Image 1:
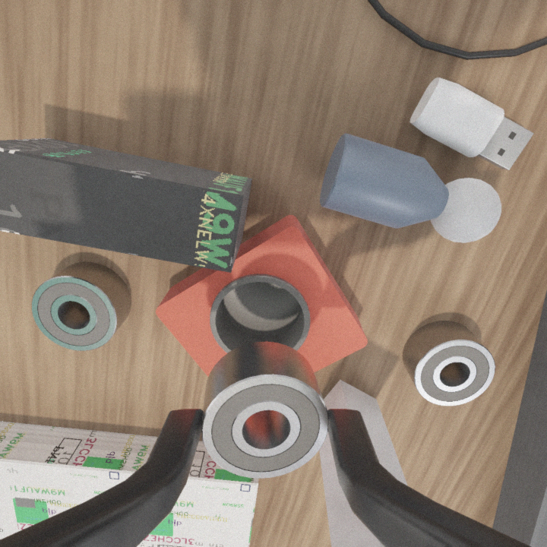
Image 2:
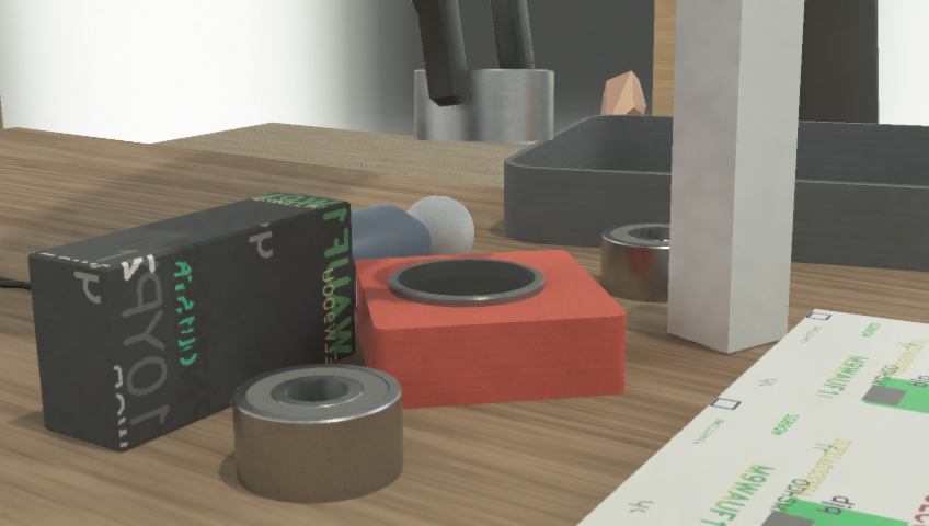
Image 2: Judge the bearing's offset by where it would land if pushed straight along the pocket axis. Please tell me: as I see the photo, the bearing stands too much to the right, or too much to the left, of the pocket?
Too much to the right
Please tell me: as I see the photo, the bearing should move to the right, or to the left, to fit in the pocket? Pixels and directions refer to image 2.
To the left
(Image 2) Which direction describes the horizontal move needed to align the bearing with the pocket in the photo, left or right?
Left
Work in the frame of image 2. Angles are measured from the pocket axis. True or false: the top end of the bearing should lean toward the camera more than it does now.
True
